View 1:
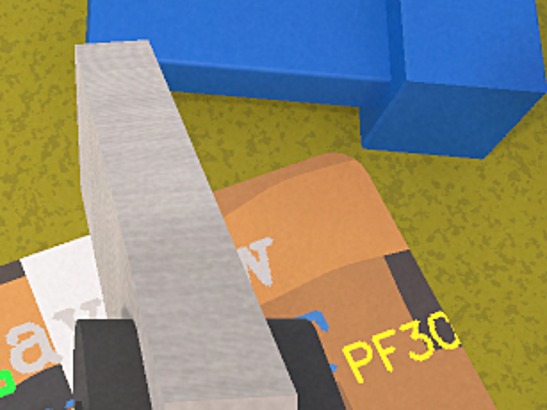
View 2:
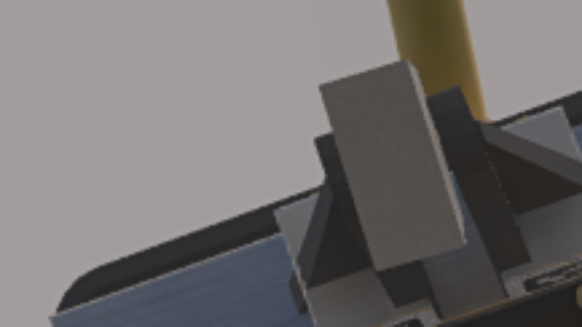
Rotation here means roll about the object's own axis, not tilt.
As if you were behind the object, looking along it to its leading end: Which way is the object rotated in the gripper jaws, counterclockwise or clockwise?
Counterclockwise
